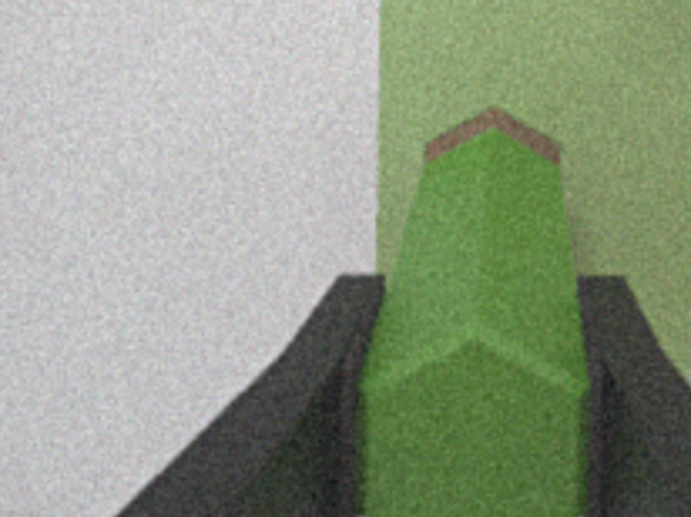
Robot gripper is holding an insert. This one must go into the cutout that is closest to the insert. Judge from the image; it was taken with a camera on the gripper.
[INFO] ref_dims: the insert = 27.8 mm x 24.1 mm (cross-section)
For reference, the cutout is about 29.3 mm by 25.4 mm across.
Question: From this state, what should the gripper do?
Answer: It's lined up and straight, so push it straight in.
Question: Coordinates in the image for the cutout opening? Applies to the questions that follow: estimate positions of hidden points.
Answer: (492, 185)
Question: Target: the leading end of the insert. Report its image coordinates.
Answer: (491, 201)
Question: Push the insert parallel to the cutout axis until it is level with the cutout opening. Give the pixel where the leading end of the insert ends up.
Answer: (492, 185)
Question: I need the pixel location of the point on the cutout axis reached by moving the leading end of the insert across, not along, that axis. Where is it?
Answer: (491, 201)
